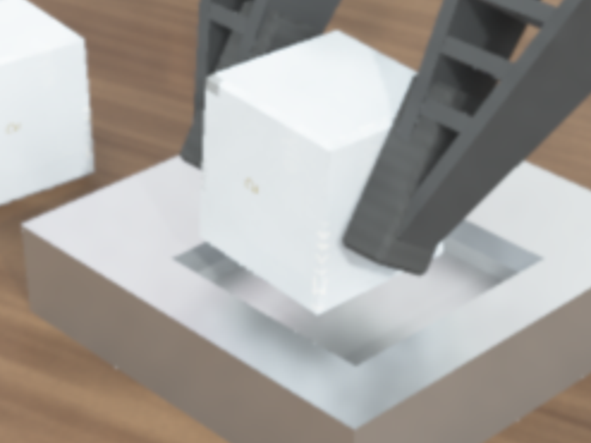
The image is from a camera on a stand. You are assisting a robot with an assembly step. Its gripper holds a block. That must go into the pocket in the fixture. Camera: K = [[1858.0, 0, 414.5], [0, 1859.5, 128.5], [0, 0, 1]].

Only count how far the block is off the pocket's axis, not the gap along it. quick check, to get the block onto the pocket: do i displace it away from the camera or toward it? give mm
away from the camera, 4 mm

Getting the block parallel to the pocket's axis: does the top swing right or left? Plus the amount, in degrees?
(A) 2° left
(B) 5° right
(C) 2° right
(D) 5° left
D

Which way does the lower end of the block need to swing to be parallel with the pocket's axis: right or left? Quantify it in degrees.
5° right

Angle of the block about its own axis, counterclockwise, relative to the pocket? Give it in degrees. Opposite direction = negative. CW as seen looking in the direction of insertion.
0

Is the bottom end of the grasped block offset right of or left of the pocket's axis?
Left

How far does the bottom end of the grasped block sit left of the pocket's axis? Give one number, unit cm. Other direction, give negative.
0.4
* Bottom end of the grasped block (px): [320, 249]
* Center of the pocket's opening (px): [358, 258]
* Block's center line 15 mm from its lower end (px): [330, 127]
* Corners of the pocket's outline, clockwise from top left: [195, 258], [359, 178], [520, 258], [356, 351]
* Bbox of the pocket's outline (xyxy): [195, 178, 520, 351]
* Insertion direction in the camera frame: [-0.01, 0.89, 0.47]
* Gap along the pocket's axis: 0.3 cm
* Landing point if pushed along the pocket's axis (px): [321, 276]
